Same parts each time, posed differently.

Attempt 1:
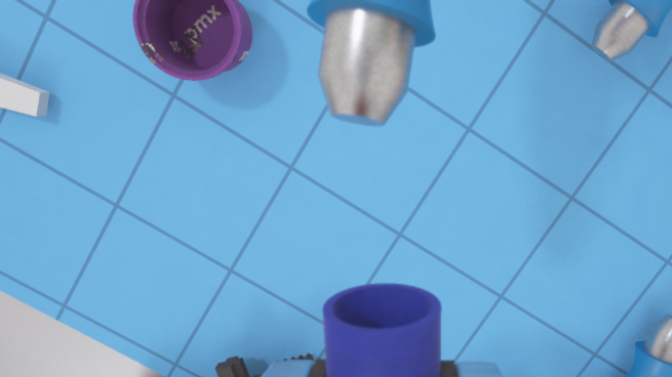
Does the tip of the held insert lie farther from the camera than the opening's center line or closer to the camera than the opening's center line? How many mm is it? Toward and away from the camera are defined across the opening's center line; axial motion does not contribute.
Farther, 7.0 mm
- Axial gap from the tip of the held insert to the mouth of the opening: 26.2 mm

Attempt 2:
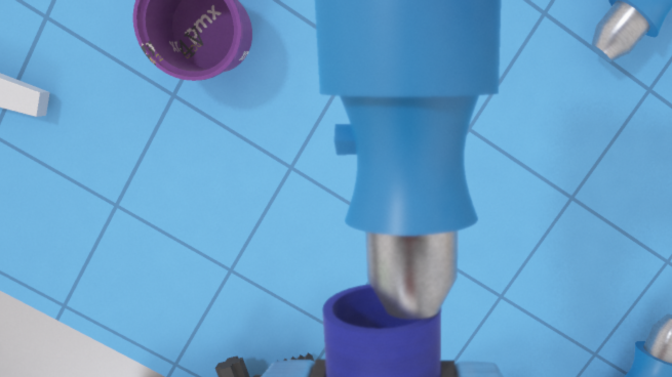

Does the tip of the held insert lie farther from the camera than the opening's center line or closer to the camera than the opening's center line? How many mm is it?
Closer, 2.1 mm
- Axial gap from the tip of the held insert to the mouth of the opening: 0.4 mm

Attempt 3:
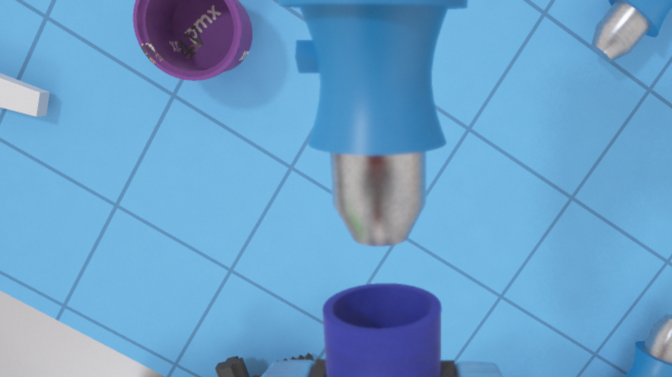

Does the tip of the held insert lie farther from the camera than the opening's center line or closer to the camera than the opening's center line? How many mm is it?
0.0 mm
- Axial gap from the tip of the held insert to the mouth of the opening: 10.8 mm

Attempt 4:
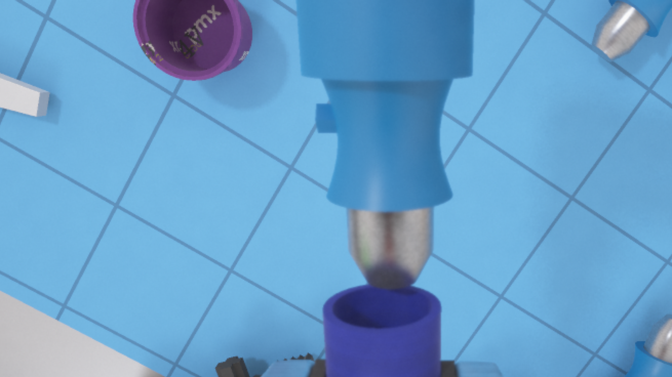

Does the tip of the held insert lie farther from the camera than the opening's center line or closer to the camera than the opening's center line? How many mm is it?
Farther, 4.5 mm
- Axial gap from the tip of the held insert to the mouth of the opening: 2.4 mm

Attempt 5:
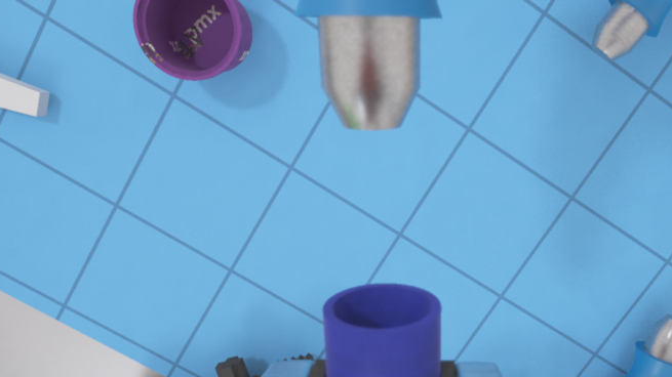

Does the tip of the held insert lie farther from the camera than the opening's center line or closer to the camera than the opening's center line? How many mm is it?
Farther, 0.2 mm
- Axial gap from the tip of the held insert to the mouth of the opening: 26.4 mm

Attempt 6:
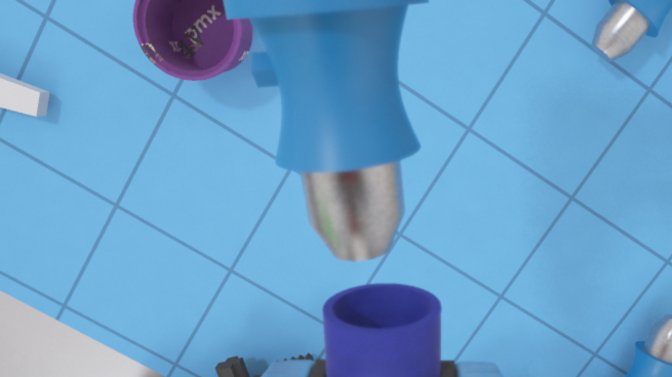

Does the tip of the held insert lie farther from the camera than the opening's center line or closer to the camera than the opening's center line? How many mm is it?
Closer, 3.9 mm
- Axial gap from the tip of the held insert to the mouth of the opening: 10.3 mm

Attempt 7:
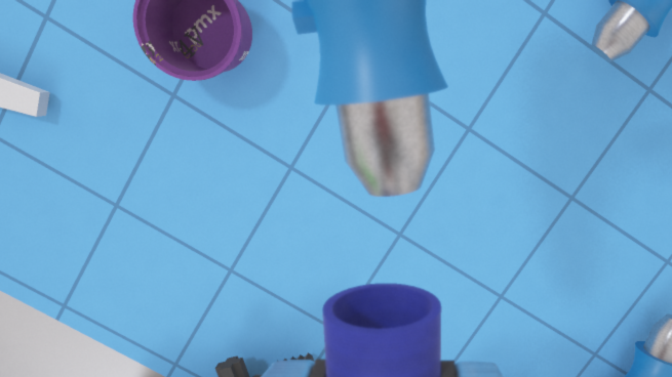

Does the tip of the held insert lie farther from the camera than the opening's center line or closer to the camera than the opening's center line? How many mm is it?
Farther, 4.2 mm
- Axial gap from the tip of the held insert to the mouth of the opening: 16.7 mm
